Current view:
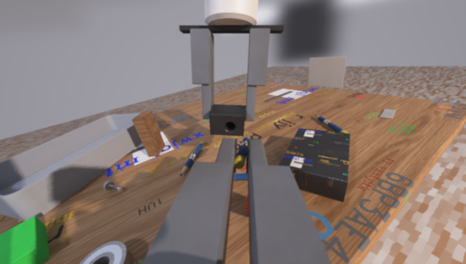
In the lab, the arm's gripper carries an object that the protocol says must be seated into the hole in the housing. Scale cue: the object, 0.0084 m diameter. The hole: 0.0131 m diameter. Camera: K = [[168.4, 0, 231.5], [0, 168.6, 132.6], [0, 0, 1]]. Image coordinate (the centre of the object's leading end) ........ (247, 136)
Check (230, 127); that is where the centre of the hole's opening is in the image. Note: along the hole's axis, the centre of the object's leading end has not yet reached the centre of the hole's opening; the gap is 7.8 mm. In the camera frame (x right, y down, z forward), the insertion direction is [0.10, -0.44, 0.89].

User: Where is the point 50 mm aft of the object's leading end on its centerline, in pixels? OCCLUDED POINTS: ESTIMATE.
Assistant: (243, 149)
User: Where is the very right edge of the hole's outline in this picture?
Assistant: (235, 127)
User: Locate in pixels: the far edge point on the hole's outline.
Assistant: (229, 131)
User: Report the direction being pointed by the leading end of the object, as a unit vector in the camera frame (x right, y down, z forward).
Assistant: [0.17, -0.21, 0.96]
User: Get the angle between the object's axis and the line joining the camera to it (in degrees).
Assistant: 14.4 degrees
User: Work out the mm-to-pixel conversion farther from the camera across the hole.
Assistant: 0.7
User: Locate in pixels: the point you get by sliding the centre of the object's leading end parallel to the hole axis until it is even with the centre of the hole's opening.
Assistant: (248, 134)
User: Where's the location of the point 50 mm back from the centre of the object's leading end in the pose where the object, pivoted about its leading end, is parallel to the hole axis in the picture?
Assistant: (247, 161)
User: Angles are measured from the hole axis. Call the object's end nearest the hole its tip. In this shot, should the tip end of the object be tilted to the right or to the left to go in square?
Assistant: It should be tilted to the left.
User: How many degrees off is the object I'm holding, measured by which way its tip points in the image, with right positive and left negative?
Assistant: 5.9°
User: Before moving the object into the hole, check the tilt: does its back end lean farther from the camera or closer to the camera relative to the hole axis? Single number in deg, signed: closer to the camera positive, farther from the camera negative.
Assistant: 13.0
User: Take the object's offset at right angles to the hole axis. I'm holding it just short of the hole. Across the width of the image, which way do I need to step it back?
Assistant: To the left.
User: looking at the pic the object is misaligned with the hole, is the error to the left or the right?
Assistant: to the right
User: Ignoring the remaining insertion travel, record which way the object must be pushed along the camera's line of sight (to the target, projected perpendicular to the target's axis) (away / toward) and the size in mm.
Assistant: Toward, 6 mm
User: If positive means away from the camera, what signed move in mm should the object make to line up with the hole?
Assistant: -6 mm
